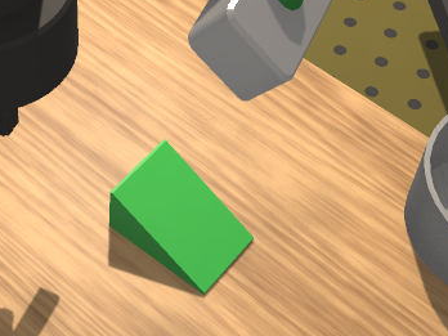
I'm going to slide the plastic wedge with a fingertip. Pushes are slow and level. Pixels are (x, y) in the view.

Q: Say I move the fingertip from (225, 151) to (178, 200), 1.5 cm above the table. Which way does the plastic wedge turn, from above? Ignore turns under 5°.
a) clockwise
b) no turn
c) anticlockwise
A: b
